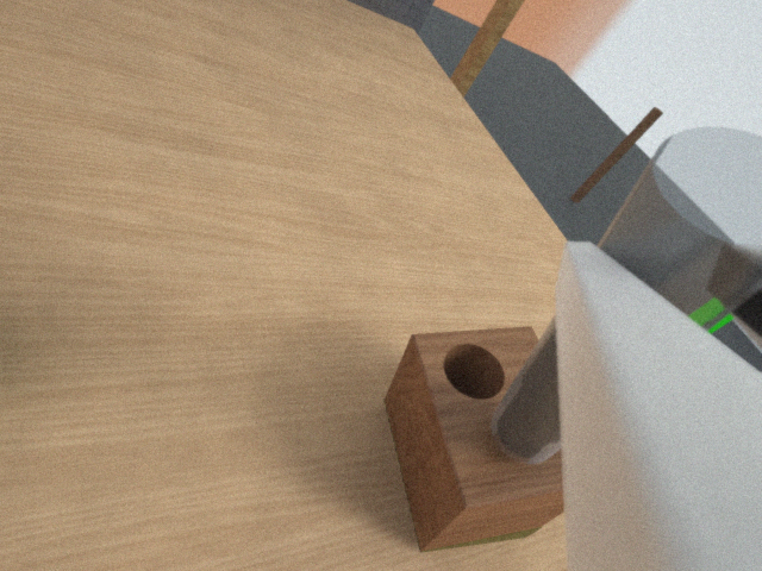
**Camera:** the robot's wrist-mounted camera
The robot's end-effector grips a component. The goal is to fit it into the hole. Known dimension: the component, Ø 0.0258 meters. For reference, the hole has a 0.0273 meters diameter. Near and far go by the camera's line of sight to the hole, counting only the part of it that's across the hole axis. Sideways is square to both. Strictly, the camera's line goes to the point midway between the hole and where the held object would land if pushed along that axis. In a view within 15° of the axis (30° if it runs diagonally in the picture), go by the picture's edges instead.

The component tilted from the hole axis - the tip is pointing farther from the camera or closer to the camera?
farther

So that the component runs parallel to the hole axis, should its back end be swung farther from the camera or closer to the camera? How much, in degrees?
15° farther

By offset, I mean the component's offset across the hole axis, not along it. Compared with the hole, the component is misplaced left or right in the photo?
Right

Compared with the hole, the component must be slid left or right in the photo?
Left

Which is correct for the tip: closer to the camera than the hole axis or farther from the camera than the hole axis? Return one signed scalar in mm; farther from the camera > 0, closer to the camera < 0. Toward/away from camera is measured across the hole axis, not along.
-12.6

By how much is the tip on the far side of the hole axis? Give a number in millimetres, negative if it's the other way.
-12.6

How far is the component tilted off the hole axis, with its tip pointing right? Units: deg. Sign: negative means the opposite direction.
3

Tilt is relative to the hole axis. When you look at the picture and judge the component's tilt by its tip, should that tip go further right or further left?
The tip should go further left.

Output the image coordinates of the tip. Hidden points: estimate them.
[524, 429]

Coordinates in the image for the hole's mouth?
[474, 370]

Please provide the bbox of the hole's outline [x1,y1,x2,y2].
[443, 344, 504, 399]

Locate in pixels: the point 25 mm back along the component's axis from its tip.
[542, 409]

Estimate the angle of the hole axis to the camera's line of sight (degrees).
38

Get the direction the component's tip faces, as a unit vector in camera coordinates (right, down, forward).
[0.00, 0.53, 0.85]

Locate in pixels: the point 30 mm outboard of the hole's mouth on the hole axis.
[500, 329]

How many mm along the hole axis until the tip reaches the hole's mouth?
6.2 mm

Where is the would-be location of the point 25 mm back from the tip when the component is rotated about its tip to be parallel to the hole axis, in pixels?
[554, 398]

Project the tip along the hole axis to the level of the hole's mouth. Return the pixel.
[517, 436]
